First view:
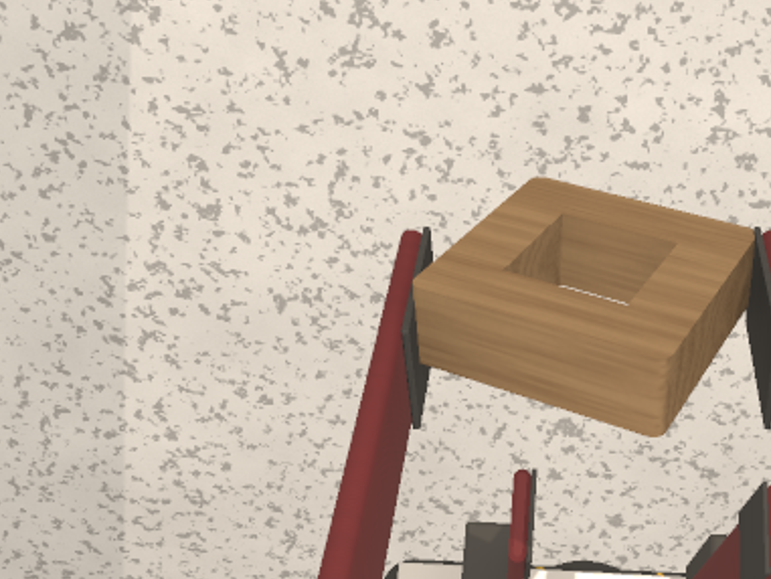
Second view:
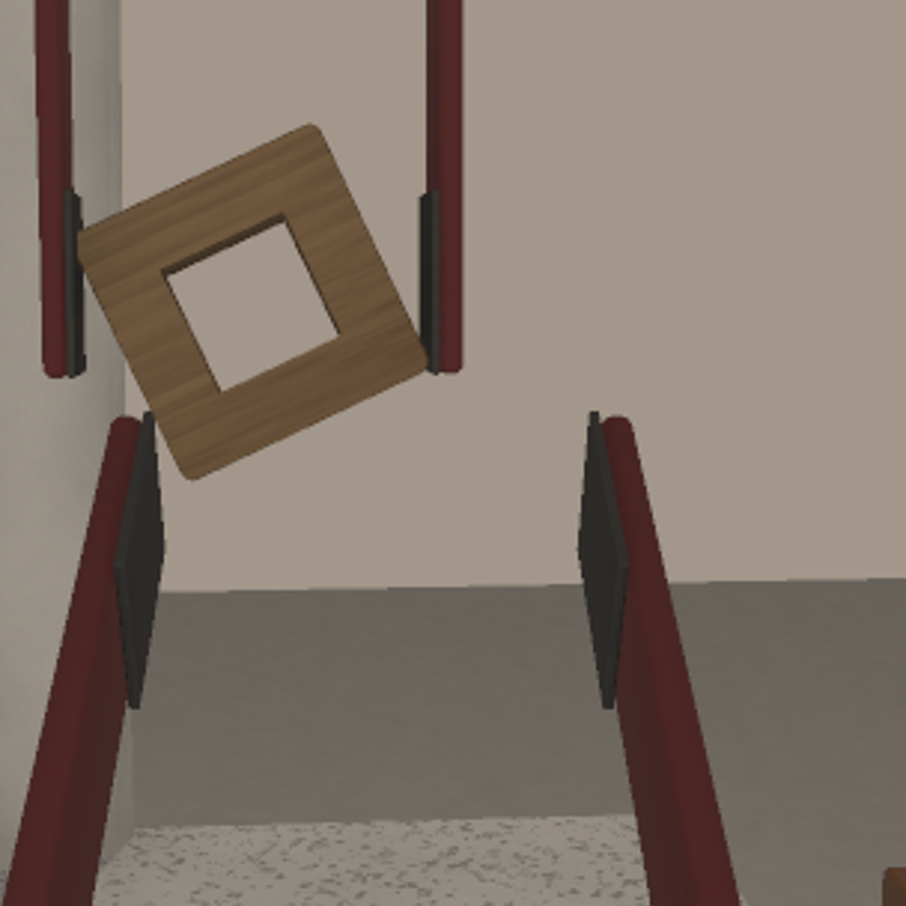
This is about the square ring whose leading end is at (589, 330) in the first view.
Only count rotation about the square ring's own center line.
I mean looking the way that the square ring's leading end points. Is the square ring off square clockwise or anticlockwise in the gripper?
clockwise
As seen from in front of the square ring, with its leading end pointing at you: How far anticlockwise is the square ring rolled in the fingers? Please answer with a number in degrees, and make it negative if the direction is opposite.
24.7
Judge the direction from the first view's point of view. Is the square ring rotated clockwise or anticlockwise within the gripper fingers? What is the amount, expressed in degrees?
clockwise, 24.7°
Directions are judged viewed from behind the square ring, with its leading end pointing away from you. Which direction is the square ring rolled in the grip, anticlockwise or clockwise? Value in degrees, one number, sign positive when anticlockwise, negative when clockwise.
-24.7
